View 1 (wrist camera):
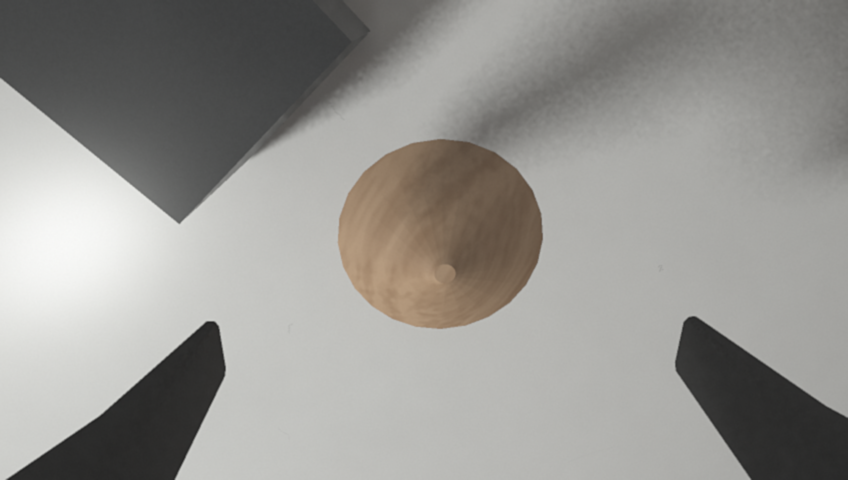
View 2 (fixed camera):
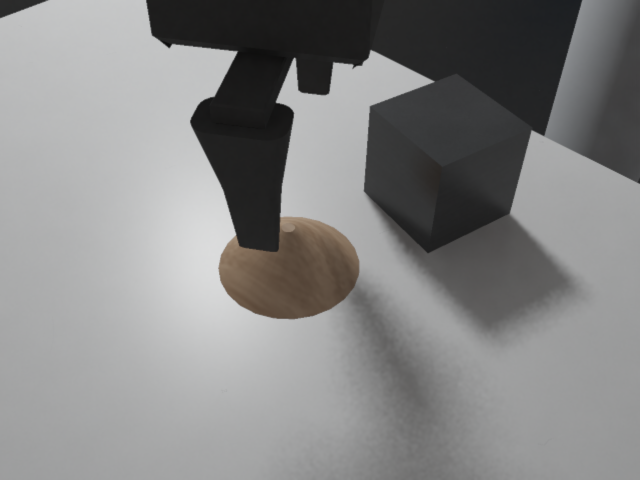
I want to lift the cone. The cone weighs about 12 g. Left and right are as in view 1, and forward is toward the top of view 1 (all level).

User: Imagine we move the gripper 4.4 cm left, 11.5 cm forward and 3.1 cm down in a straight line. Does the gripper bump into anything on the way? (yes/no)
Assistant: yes
